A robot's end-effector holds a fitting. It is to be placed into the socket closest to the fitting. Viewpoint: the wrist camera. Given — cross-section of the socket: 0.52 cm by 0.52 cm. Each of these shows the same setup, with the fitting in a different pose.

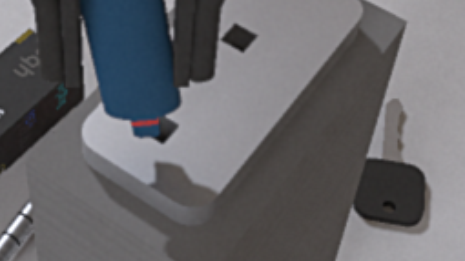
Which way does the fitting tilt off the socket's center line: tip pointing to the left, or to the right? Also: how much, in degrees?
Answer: 9 degrees right
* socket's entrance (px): (159, 127)

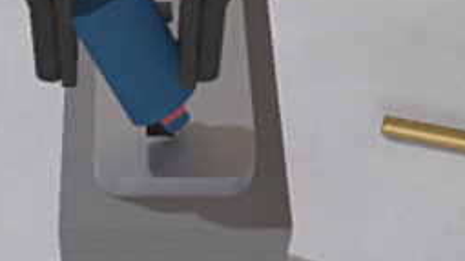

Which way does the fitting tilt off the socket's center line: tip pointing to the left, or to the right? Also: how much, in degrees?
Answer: 21 degrees right

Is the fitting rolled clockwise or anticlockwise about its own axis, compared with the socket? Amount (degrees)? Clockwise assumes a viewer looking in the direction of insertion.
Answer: 30 degrees anticlockwise
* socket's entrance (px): (161, 123)

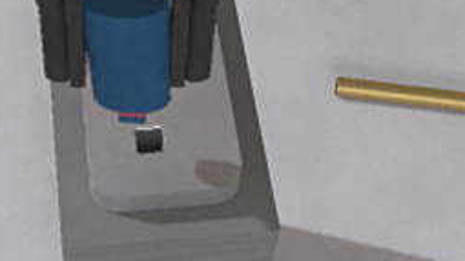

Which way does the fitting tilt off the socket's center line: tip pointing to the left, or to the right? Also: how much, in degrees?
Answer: 3 degrees right

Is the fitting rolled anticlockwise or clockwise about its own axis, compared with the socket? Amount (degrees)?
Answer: 11 degrees clockwise
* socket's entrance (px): (150, 140)

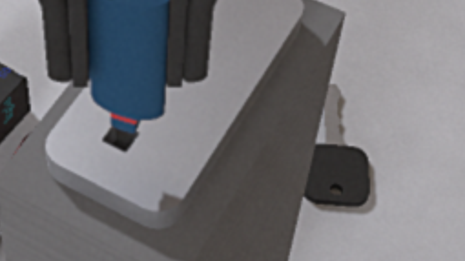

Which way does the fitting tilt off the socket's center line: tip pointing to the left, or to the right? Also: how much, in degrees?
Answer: 0 degrees

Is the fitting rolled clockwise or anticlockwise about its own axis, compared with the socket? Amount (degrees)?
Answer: 10 degrees anticlockwise
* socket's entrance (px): (121, 136)

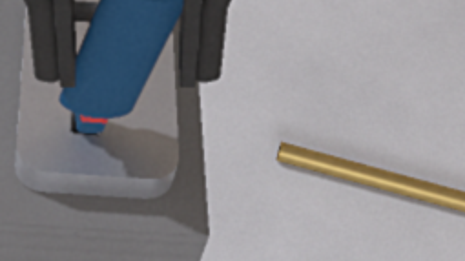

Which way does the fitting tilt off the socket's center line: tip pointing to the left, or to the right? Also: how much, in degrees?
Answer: 9 degrees left

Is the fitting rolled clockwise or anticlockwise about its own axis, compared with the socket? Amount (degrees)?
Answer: 7 degrees anticlockwise
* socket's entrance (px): (86, 121)

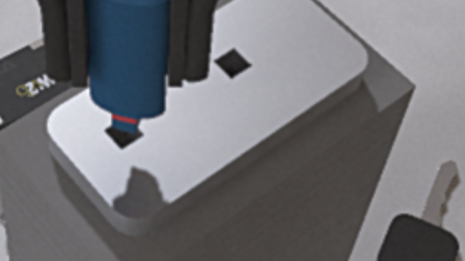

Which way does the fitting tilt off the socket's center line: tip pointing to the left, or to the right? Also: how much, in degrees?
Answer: 1 degree right

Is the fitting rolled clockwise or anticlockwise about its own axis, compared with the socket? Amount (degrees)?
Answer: 36 degrees anticlockwise
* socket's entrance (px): (124, 132)
